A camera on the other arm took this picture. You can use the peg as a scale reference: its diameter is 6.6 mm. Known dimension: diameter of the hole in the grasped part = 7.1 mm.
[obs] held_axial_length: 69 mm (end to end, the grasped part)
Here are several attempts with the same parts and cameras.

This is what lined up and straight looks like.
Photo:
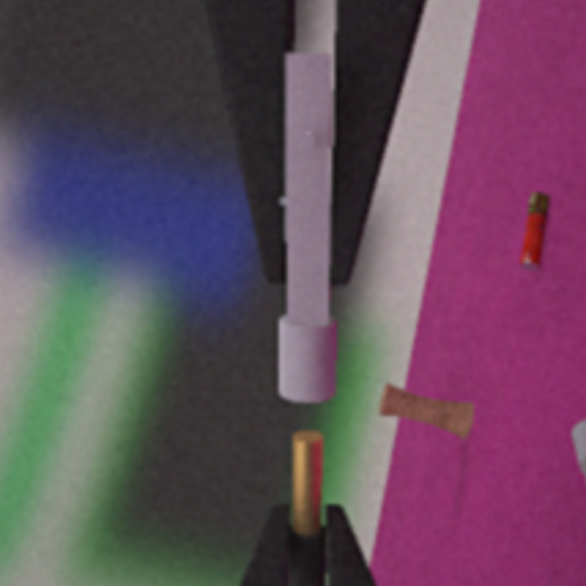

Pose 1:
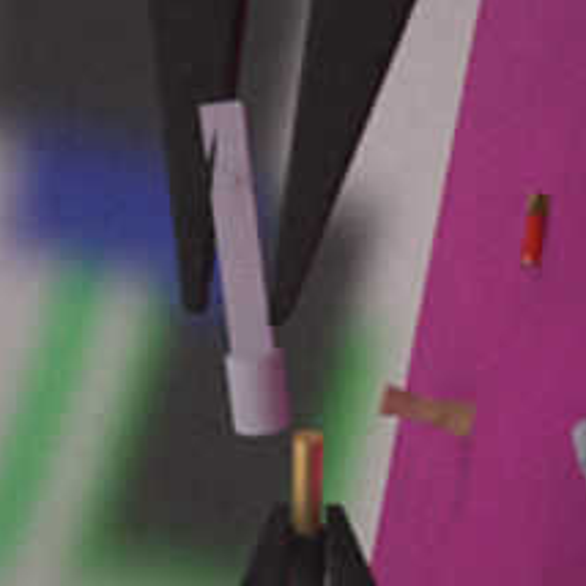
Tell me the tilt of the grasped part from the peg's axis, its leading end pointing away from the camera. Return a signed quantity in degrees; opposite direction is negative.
-7
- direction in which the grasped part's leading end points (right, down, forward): [0.12, 0.99, 0.10]

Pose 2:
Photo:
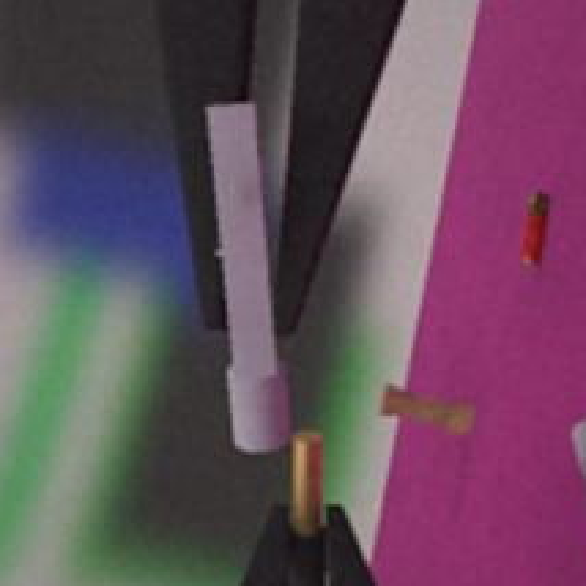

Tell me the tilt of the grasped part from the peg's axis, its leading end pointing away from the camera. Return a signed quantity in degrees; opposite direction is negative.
3
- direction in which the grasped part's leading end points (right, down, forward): [0.07, 0.96, 0.27]

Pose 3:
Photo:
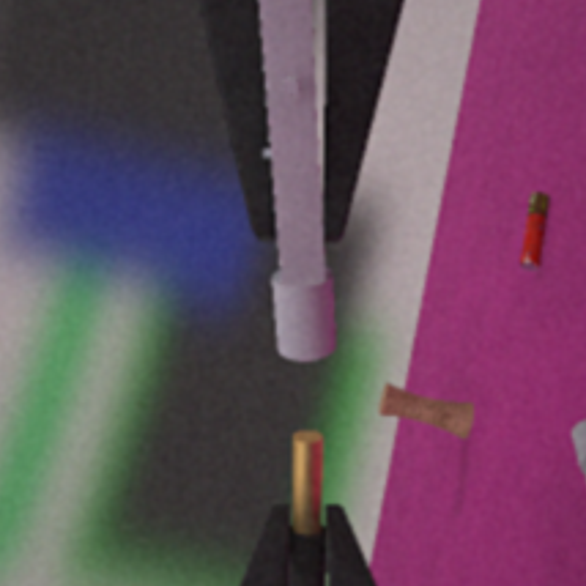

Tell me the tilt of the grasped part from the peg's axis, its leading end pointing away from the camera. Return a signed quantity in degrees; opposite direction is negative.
11
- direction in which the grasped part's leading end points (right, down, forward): [0.06, 0.91, 0.41]
